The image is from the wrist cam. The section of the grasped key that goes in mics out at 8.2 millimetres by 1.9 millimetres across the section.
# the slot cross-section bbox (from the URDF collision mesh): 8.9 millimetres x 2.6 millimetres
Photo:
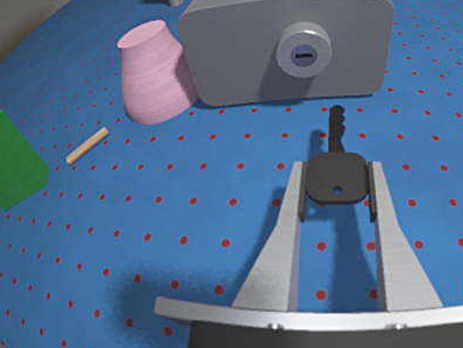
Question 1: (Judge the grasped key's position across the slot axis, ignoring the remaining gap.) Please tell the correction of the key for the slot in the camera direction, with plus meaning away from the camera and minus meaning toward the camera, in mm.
-20 mm

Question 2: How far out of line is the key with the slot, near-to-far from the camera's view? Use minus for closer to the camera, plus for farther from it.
+20 mm

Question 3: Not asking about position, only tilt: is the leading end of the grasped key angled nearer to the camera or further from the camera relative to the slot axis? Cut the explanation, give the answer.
further

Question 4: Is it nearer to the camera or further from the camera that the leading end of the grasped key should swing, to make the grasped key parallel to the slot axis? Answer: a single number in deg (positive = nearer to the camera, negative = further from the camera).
3
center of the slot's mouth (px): (304, 55)
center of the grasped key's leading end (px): (337, 106)
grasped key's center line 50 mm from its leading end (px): (337, 185)
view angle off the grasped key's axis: 39°
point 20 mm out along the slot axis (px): (305, 77)
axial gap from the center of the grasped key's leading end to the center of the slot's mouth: 21 mm
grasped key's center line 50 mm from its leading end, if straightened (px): (350, 187)
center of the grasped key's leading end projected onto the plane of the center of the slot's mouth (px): (333, 82)
